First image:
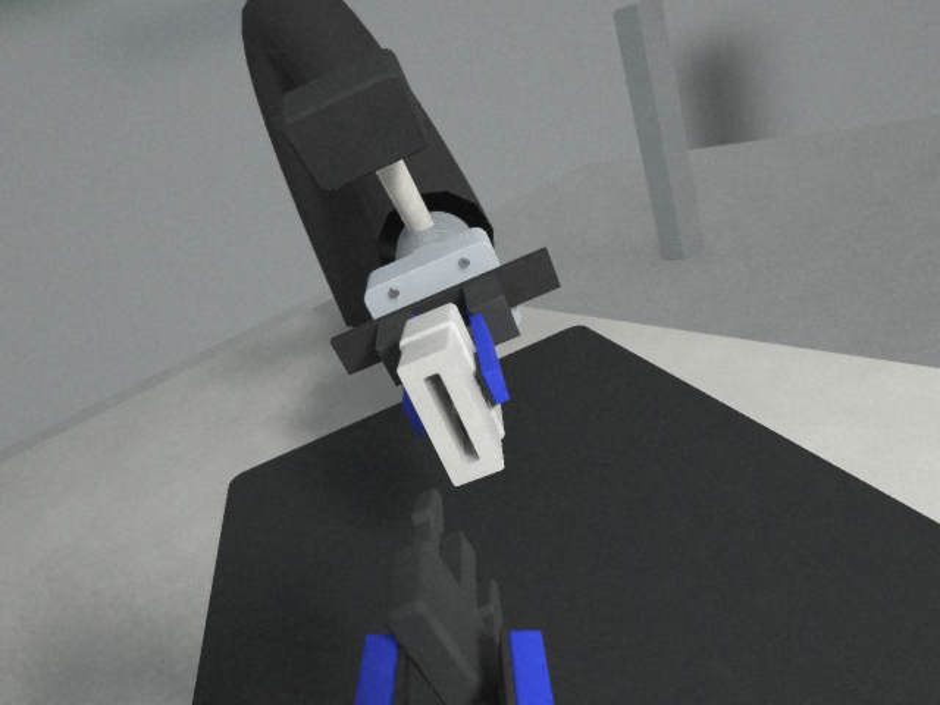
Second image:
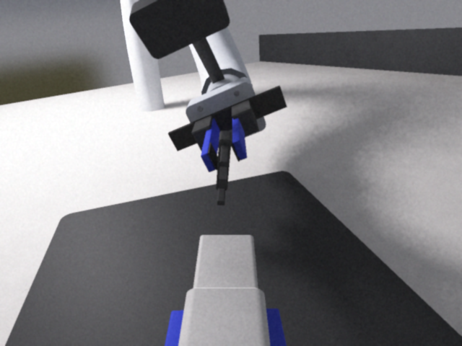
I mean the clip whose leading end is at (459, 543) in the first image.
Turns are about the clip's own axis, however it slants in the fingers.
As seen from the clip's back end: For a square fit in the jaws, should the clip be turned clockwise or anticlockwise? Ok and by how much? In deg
28° clockwise
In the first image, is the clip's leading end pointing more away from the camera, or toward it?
away
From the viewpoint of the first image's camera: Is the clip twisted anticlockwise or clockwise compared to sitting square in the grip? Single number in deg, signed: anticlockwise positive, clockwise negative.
28
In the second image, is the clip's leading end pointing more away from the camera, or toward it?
toward
